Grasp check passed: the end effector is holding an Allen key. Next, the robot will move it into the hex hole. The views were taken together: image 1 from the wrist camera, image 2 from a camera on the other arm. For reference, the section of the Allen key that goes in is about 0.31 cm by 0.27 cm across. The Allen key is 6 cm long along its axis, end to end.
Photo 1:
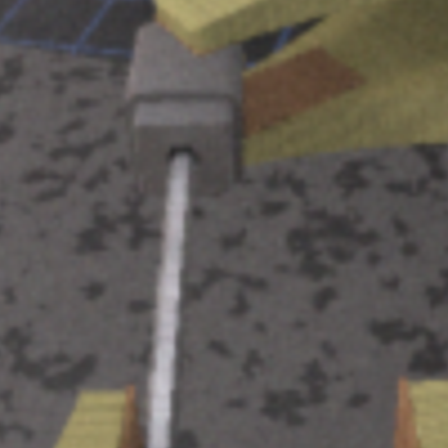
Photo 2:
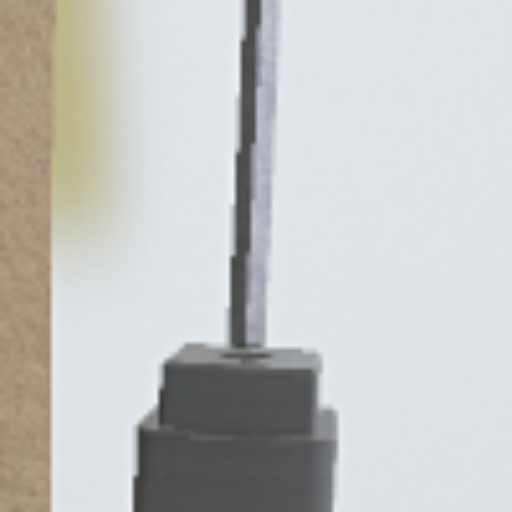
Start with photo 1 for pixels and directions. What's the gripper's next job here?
It's lined up and straight, so push it straight in.

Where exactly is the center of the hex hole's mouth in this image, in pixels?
(183,159)

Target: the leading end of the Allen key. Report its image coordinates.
(183,163)

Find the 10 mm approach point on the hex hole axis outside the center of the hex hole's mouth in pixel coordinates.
(179,208)

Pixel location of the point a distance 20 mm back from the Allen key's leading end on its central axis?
(174,267)

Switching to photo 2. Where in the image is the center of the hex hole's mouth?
(245,355)

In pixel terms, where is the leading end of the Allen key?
(246,346)

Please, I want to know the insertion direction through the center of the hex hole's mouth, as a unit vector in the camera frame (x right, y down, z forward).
[-0.05, 0.98, -0.19]

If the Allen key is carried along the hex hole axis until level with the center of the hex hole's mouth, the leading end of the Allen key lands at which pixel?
(245,355)

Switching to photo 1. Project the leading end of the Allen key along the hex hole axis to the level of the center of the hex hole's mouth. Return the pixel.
(183,159)
